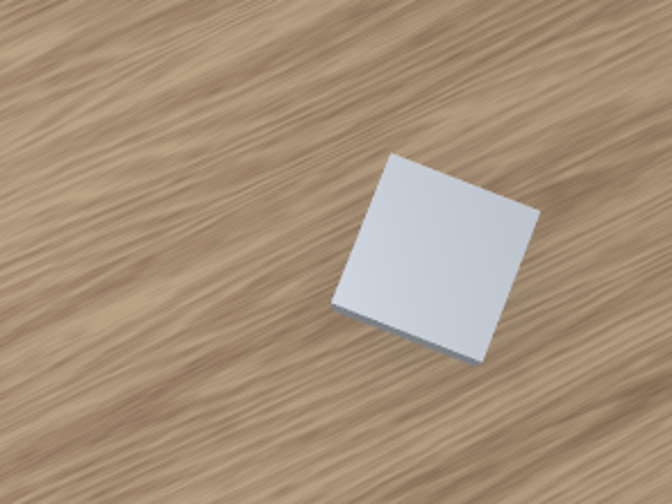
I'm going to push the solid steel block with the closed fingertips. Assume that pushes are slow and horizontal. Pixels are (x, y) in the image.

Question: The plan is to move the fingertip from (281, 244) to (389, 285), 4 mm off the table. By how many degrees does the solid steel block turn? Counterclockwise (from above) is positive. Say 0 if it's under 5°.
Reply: 21
